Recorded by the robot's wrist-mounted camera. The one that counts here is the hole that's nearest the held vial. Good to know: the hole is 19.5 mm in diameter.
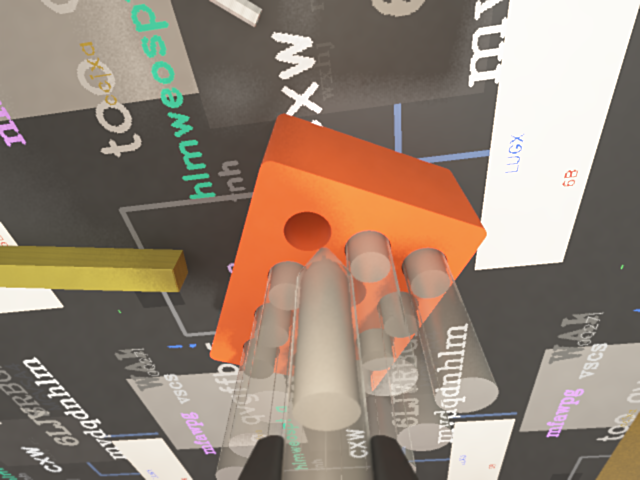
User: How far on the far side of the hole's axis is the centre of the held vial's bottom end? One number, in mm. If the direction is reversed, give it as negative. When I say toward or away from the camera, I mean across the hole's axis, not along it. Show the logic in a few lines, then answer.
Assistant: Tip at (324, 252), hole at (307, 232)
Gap along the axis ≈ 17.4 mm
Pushed straight in, it lands at (324, 225)
Its miss has a component of 7.0 px closer to the camera
Scale that way ≈ 2.05 px/mm
Offset = 7.0 / 2.05 = 3.4 mm
=> -3.4
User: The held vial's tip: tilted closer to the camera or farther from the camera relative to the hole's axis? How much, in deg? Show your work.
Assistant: If it were straight, the held vial would be seen about 38° from end-on
It's seen about 37° from end-on
Its tail end leans 38 - 37 = 1° closer to the camera, so its tip points farther from the camera
=> farther, 1 deg
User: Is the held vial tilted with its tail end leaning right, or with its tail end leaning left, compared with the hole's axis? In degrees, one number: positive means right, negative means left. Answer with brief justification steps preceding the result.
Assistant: Tip at (324, 252)
50 mm back along its center line: (326, 369)
If it were straight, that would be at (322, 371)
The difference has a component of 3.1 px right
At about 3.9 px/mm, that's 3.1 / 3.9 = 0.8 mm
Its tail end leans asin(0.8 / 50) = 1° that way, so its tip points left
=> 1
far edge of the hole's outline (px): (307, 251)
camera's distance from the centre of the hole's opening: 15.5 cm
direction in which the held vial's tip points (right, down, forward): [0.00, -0.57, 0.82]
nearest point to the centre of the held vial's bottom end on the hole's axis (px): (305, 258)
